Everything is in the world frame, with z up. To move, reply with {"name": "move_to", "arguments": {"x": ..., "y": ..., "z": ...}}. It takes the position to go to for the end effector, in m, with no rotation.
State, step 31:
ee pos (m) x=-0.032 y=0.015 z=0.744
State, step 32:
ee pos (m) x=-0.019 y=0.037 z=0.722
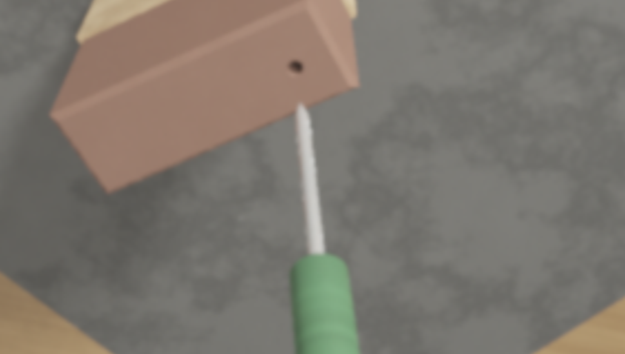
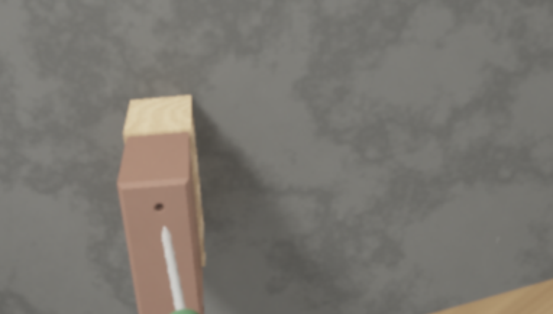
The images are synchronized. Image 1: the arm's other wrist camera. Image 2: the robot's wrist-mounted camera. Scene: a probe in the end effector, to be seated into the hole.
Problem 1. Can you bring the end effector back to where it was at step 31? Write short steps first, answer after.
Now at x=-0.019 y=0.037 z=0.722
Move by x=-0.013 y=-0.022 z=0.022
x: -0.019 - 0.013 = -0.032
y: 0.037 - 0.022 = 0.015
z: 0.722 + 0.022 = 0.744
So: {"name": "move_to", "arguments": {"x": -0.032, "y": 0.015, "z": 0.744}}
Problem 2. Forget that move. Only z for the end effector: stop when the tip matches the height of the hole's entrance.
{"name": "move_to", "arguments": {"x": -0.019, "y": 0.037, "z": 0.712}}
